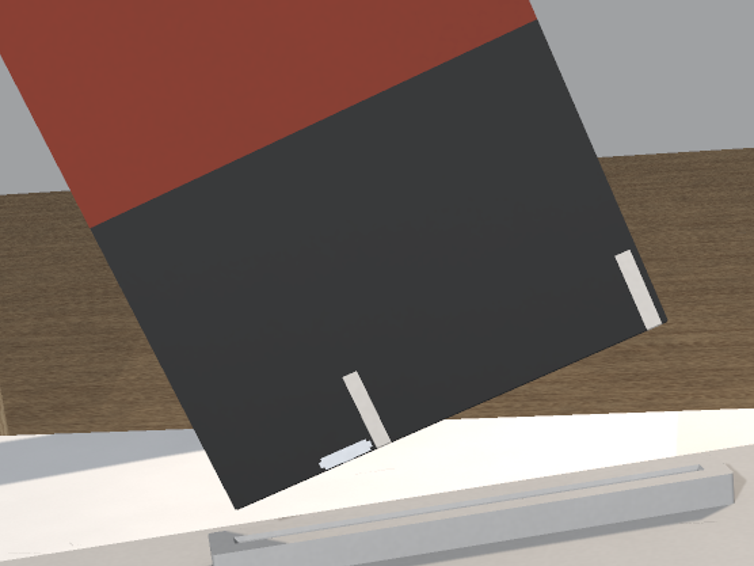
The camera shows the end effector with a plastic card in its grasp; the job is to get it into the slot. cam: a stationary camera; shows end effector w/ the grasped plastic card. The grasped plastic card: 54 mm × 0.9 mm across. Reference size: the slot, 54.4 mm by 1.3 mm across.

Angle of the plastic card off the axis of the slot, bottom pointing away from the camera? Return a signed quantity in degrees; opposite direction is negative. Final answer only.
-4
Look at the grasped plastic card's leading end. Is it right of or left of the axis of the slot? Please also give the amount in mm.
left, 1.8 mm
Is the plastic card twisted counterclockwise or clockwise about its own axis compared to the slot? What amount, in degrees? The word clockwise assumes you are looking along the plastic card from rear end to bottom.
clockwise, 13 degrees
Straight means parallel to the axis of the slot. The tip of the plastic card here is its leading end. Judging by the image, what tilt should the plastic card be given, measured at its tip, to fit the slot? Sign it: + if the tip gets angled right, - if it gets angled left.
-19°
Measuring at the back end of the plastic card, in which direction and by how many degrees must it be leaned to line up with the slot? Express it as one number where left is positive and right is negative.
-19°
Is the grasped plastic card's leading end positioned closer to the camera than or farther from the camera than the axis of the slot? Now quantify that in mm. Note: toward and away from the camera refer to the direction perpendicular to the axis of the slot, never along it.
closer, 0.1 mm
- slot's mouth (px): (472, 503)
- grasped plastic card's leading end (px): (448, 417)
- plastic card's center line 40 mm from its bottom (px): (292, 88)
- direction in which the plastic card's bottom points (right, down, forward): [0.41, 0.87, 0.27]
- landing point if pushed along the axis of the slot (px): (457, 504)
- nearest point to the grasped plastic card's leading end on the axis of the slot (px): (464, 415)
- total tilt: 19 degrees
